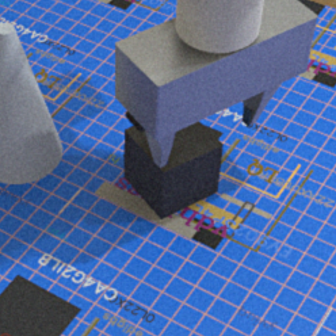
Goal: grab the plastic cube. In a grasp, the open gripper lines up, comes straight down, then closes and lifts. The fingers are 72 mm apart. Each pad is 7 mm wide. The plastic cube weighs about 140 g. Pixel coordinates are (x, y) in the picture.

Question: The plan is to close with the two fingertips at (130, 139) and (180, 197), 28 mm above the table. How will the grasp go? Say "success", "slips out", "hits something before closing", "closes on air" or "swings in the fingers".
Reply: success
